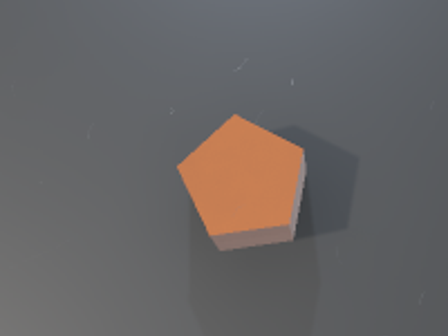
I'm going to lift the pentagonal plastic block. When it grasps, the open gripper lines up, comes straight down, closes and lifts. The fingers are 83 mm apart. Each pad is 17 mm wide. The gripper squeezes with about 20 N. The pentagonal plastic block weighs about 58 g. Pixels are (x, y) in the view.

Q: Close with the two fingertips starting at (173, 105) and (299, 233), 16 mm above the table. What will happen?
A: It's held firmly, and lifts cleanly.
